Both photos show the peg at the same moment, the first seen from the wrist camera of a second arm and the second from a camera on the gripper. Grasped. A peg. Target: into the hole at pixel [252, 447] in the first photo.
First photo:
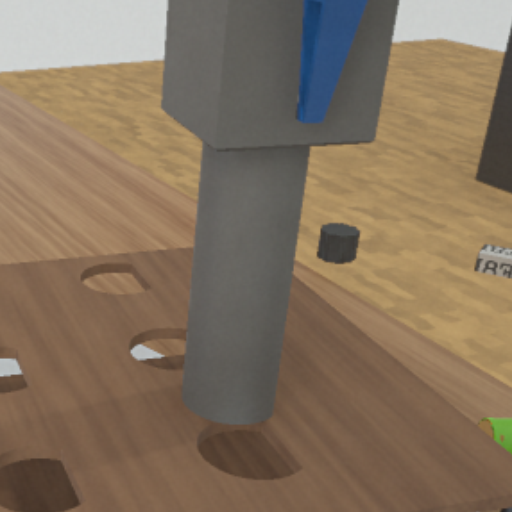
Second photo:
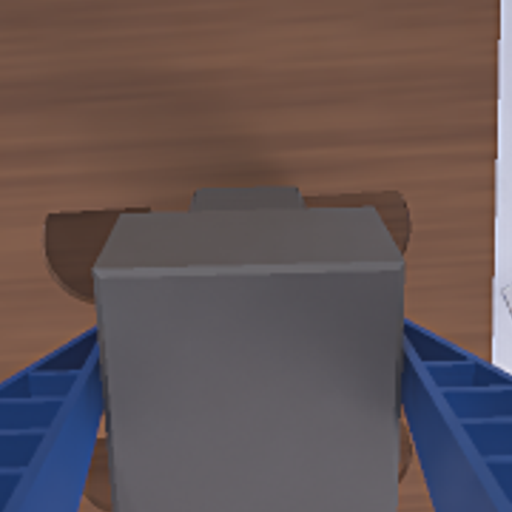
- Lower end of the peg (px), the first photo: (230,398)
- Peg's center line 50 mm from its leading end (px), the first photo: (247,246)
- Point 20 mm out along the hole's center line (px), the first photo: (260,386)
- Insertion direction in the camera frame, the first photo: [-0.01, 0.88, 0.48]
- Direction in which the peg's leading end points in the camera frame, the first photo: [-0.01, 0.88, 0.48]
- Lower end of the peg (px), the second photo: (247,221)
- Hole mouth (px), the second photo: (348,230)
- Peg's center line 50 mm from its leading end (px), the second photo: (248,275)
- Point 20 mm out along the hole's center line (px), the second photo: (356,250)
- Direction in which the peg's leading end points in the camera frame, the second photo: [0.00, -0.36, 0.93]
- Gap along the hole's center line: 0.0009 m
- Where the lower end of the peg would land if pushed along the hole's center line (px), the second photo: (247,220)
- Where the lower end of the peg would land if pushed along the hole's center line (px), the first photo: (229,401)
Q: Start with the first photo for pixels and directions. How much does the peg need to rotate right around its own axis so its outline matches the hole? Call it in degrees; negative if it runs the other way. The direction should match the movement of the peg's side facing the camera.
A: 2
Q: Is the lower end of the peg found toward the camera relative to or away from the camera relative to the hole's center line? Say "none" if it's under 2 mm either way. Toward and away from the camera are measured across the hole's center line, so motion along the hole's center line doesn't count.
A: Away
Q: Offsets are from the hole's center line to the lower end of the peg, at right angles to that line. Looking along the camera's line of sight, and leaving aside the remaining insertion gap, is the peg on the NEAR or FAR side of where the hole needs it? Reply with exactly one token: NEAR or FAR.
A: FAR
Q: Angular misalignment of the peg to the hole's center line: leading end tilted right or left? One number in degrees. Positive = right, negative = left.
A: 0
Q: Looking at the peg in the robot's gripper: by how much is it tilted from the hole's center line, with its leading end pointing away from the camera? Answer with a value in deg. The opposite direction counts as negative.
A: 0
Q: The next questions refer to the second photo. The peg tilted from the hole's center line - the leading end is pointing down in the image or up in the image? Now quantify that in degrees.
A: 0 degrees
